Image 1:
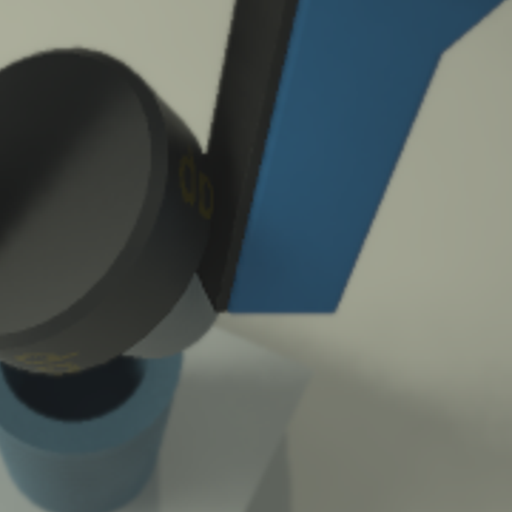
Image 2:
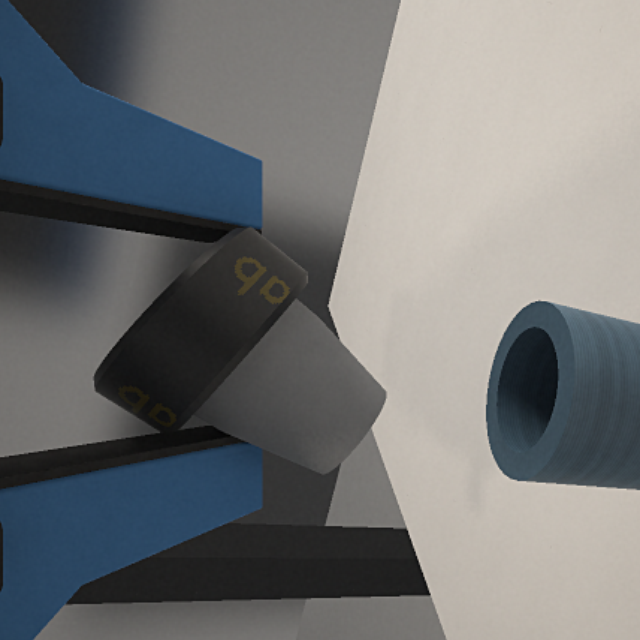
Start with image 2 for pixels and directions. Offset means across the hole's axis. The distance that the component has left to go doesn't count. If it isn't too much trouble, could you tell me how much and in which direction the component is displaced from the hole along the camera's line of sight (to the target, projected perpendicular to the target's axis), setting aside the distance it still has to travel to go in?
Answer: 3.7 mm away from the camera

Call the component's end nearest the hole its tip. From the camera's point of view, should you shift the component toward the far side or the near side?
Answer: The near side

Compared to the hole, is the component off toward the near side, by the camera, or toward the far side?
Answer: Toward the far side, 3.7 mm.

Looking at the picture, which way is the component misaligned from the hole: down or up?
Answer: Down

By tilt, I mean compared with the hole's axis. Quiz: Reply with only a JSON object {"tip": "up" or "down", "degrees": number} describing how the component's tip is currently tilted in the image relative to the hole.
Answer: {"tip": "down", "degrees": 29}

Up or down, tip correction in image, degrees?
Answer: Up 29°
